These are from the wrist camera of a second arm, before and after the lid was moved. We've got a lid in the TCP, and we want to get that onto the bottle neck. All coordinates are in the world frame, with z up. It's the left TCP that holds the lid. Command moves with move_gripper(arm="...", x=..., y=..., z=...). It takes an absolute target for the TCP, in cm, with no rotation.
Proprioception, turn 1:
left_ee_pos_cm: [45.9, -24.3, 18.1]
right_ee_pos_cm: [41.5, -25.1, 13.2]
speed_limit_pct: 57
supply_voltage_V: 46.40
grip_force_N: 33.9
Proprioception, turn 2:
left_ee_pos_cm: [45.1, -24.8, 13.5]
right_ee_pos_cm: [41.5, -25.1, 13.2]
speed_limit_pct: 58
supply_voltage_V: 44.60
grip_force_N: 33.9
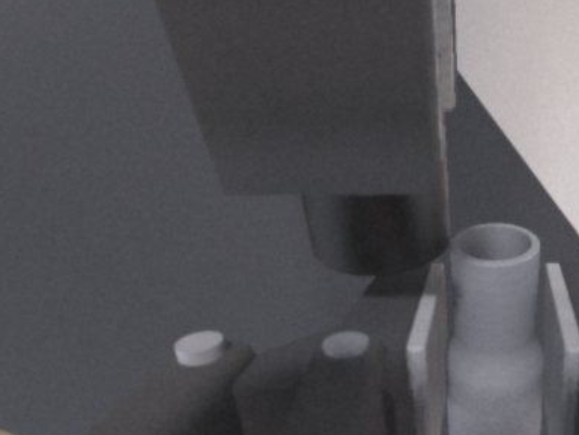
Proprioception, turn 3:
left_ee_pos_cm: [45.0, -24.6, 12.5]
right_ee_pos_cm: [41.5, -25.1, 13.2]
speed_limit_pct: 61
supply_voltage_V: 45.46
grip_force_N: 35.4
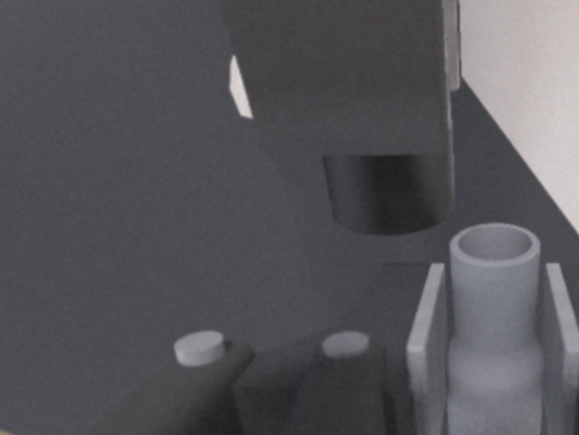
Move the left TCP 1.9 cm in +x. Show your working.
Now at [45.0, -24.6, 12.5]
Move by [1.9, 0.0, 0.0]
x: 45.0 + 1.9 = 46.9
y: -24.6 + 0.0 = -24.6
z: 12.5 + 0.0 = 12.5
So: move_gripper(arm="left", x=46.9, y=-24.6, z=12.5)
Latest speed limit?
61%
